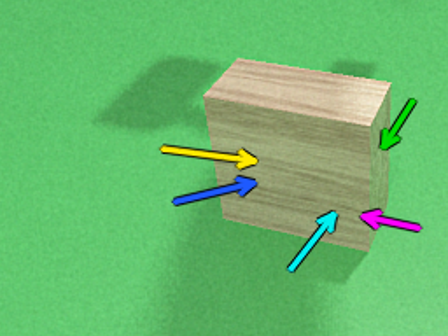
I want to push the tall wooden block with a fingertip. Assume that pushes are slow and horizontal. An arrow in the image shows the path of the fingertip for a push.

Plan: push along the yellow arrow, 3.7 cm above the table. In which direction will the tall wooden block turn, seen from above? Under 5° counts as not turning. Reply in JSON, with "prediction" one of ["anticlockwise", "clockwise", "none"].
{"prediction": "anticlockwise"}
